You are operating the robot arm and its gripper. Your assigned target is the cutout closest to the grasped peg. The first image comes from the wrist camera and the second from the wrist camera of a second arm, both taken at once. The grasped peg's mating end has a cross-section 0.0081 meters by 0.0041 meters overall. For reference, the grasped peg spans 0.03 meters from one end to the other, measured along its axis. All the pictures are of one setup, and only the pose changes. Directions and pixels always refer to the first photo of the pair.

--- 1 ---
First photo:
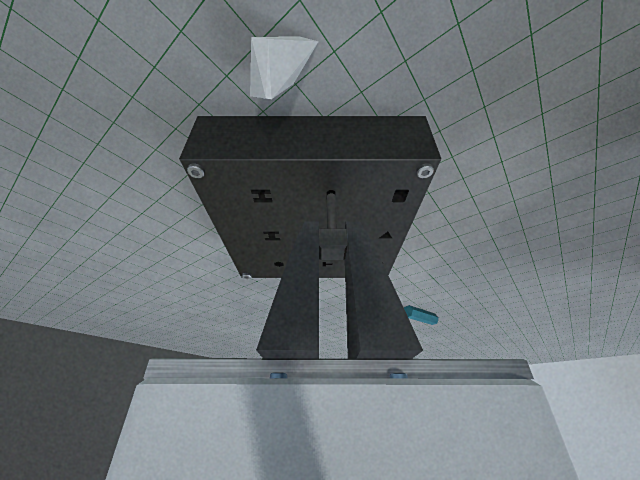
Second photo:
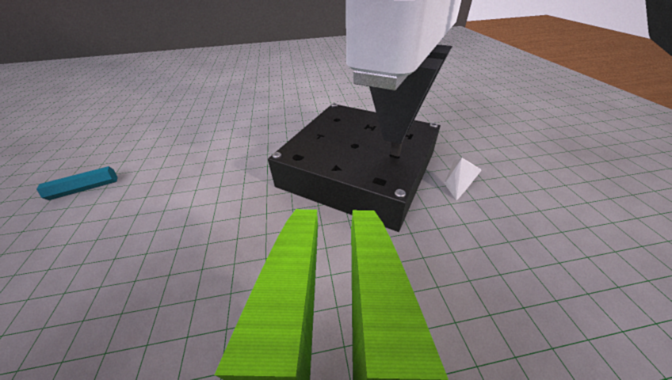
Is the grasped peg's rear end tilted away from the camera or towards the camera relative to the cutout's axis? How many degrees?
0.0°

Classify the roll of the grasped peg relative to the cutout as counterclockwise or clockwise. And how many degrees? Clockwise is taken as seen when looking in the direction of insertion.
0.0°

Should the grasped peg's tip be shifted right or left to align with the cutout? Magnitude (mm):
0.0 mm
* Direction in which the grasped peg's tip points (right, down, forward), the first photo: [0.00, -0.82, 0.57]

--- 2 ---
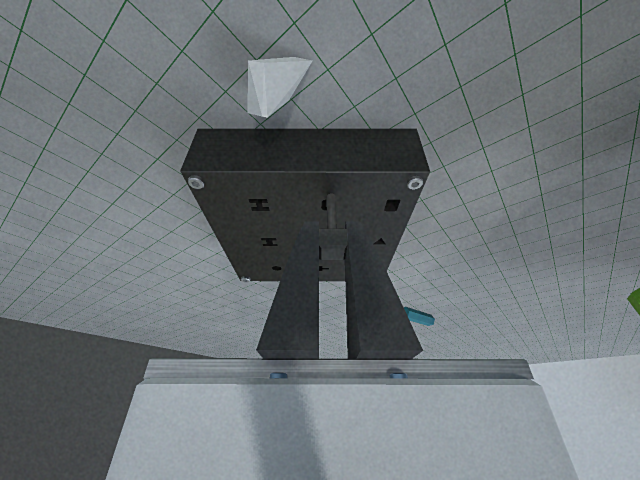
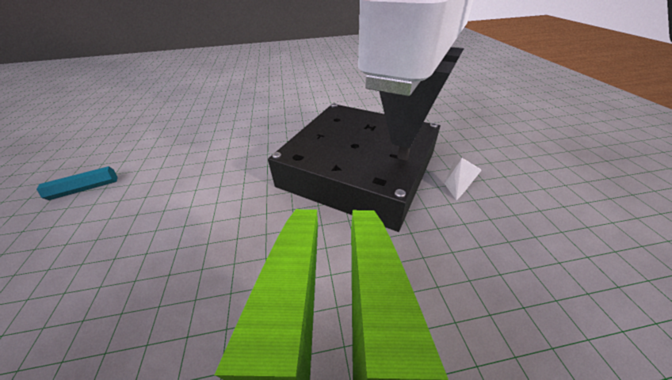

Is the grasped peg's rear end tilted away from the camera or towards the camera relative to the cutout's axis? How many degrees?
Towards, 0.2°

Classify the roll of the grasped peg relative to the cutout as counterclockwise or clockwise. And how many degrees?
0.0°

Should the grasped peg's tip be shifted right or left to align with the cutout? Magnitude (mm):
Left, 2.7 mm
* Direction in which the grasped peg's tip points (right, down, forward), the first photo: [0.00, -0.82, 0.57]
